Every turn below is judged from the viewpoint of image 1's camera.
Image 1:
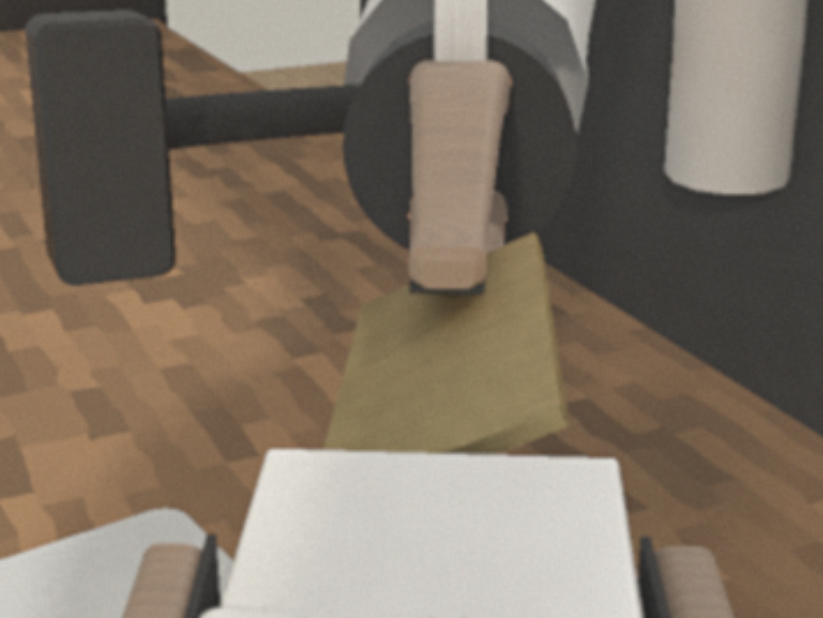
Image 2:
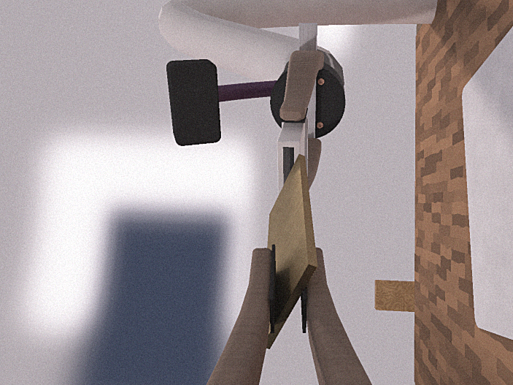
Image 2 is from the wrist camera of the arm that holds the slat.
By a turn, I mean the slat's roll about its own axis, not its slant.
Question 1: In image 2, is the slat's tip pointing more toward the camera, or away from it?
Away
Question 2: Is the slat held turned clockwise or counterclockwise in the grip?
Counterclockwise
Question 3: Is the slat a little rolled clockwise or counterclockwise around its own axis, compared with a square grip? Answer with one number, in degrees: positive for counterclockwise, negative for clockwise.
+24
